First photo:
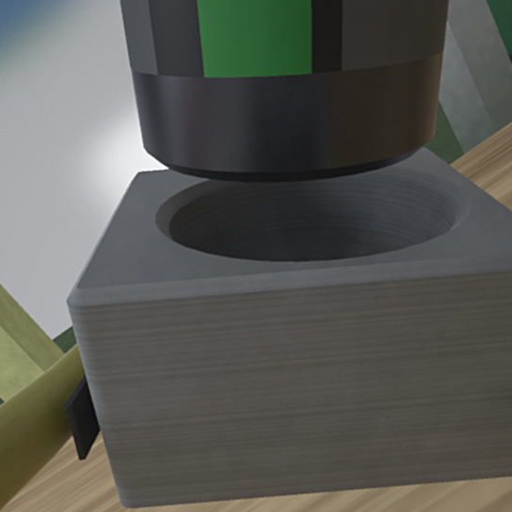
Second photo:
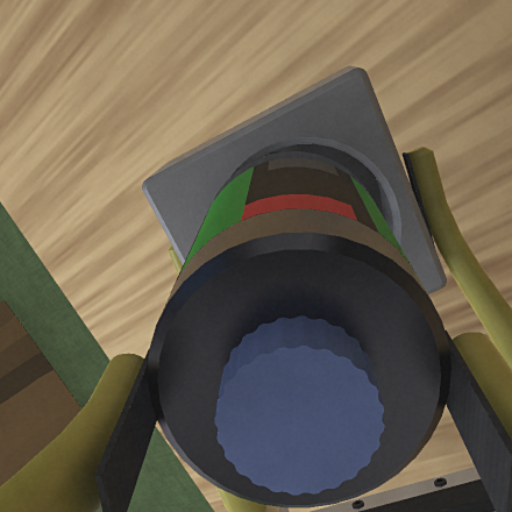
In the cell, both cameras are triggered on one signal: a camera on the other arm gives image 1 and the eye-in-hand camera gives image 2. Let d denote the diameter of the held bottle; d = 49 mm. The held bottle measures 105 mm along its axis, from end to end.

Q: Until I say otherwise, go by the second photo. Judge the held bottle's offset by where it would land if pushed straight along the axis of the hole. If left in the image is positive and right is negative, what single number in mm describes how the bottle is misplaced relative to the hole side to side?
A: +3.9 mm
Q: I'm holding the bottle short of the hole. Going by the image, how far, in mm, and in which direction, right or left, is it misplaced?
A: 3.9 mm, left
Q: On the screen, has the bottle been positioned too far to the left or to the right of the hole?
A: It has been positioned too far to the left.
